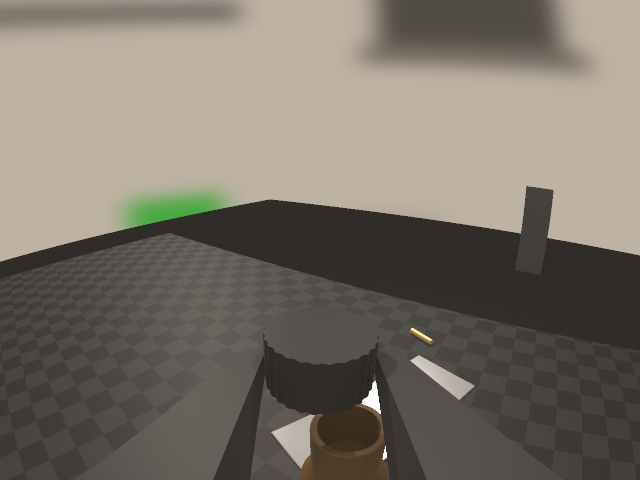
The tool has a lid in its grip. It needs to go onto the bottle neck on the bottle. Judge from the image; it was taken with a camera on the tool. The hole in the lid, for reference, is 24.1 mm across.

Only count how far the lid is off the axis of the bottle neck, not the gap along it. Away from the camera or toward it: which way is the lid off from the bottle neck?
away

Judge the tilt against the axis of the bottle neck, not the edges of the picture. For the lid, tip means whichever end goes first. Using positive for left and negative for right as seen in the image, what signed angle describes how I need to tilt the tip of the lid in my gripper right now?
-2°

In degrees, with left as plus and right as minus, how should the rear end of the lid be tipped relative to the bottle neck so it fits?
+2°

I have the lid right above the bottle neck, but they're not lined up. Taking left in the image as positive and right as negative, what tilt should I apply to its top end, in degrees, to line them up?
2°

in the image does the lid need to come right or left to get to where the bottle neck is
right

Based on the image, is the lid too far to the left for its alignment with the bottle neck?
Yes

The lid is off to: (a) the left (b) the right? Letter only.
a

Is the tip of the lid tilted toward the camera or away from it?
toward

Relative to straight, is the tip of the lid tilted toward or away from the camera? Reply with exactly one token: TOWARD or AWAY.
TOWARD

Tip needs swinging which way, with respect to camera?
Away from the camera.
